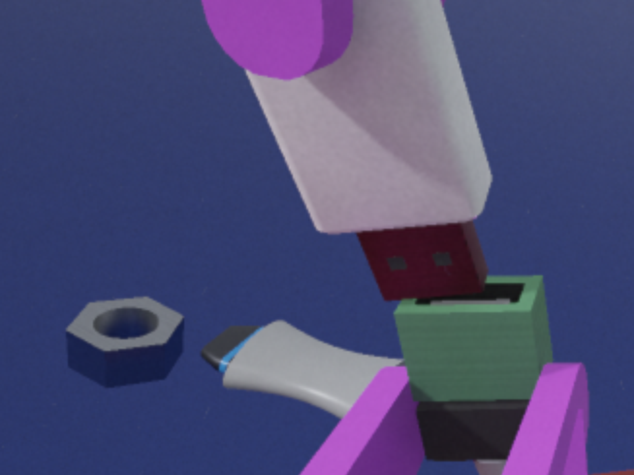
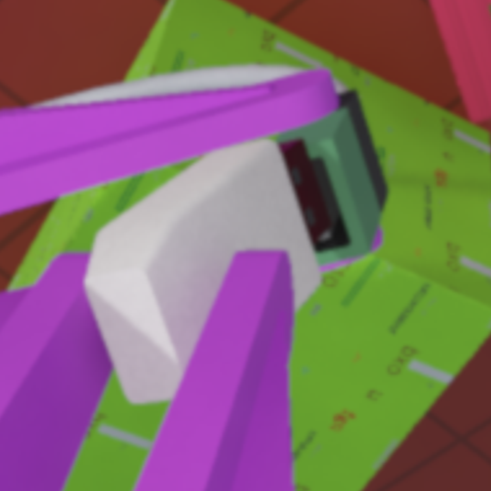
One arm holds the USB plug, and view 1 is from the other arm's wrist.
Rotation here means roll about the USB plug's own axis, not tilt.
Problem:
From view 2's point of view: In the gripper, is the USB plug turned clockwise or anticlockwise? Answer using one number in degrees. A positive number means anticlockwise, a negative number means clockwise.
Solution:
15.5
